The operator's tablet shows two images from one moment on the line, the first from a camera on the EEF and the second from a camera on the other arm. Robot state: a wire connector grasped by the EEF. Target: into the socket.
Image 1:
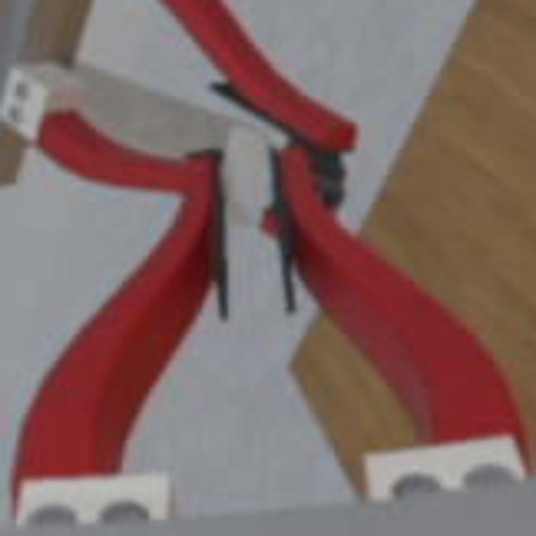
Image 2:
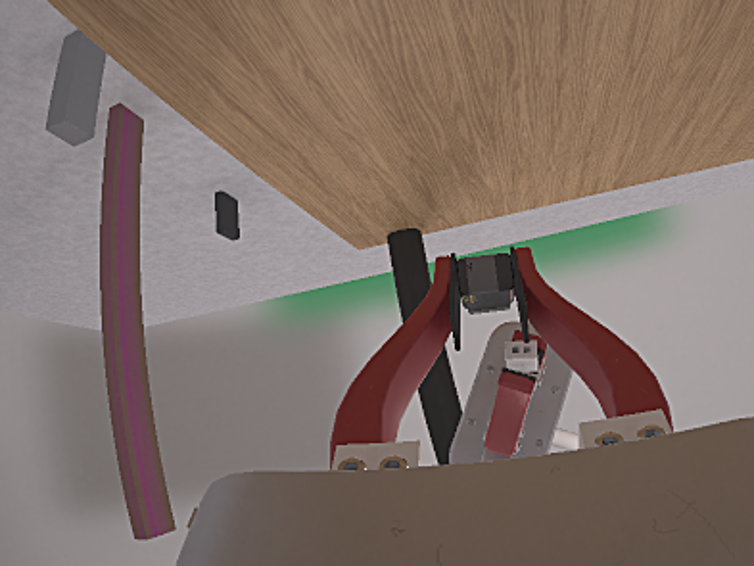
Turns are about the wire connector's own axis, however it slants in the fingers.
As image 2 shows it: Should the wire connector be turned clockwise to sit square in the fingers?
yes
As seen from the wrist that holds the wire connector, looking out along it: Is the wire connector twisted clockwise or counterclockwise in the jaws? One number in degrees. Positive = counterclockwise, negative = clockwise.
-19
